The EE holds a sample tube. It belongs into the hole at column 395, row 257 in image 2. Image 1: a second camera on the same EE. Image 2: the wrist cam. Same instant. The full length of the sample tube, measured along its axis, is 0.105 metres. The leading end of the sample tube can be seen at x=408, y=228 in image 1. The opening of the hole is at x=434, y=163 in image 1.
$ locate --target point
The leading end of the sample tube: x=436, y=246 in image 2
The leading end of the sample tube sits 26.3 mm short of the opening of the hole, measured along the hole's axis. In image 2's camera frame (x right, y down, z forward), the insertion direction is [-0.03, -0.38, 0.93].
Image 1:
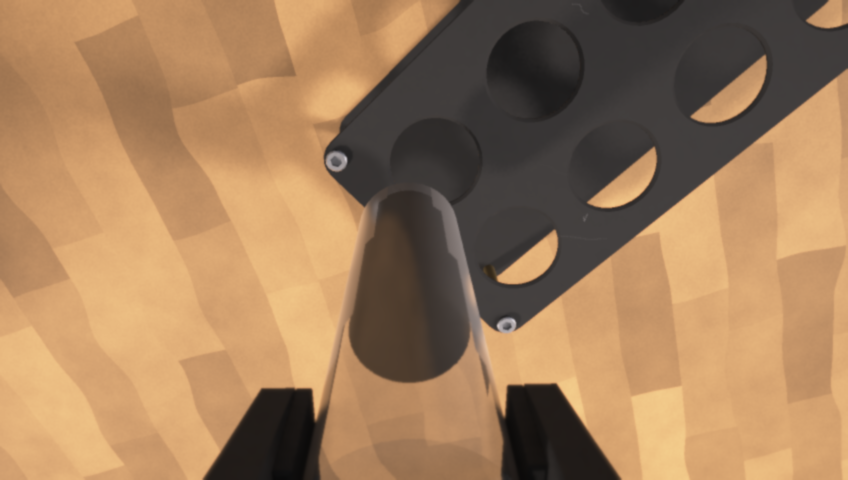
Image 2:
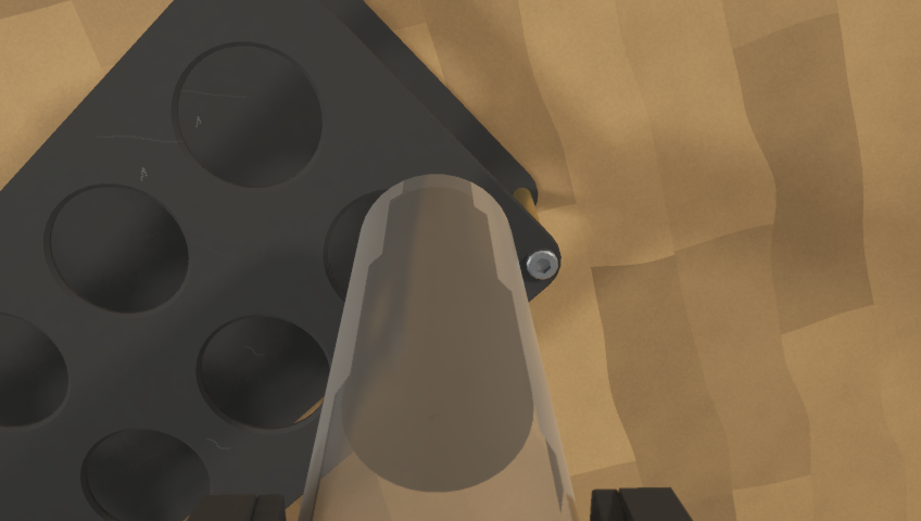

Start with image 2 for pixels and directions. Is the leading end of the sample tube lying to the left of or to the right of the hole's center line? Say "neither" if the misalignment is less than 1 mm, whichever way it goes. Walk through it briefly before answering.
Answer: Leading end at x=436, y=246, hole at x=395, y=257
Gap along the axis ≈ 26.3 mm
Pushed straight in, it lands at x=435, y=202
Its miss has a component of 37.1 px to the right
Scale that way ≈ 4.6 px/mm
Offset = 37.1 / 4.6 = 8.1 mm
So: right
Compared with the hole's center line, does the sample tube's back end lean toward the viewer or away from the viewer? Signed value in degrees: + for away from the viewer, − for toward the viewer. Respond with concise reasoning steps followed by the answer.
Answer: If it were straight, the sample tube would be seen about 21° from end-on
It's seen about 21° from end-on
Its back end leans 21 - 21 = 0°
So: 0
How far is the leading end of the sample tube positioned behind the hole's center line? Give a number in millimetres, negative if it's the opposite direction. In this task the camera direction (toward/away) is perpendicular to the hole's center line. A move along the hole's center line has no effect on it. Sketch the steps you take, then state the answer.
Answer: Image 2: leading end at x=436, y=246, hole at x=395, y=257
Image 1: leading end at x=408, y=228, hole at x=434, y=163
Let g be the gap along the axis, d the offset away from image 2's camera, and s the offset to the right in image 2
s ≈ 8.1 mm
In image 2 it looks -2.9 mm out along the axis: 0.38 g + 0.93 d - 0.05 s = -2.9
In image 1 it looks 17.2 mm out along the axis: 0.25 g - 0.94 d - 0.24 s = 17.2
Solving: g = 26.2 mm, d = -13.4 mm
So: -13.4
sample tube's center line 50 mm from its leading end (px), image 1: x=409, y=311
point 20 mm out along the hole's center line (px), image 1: x=438, y=180
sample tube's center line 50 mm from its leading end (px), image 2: x=437, y=379
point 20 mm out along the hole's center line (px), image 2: x=391, y=295
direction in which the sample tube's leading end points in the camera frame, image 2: [-0.03, -0.38, 0.93]
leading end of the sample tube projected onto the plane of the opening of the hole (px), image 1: x=408, y=200
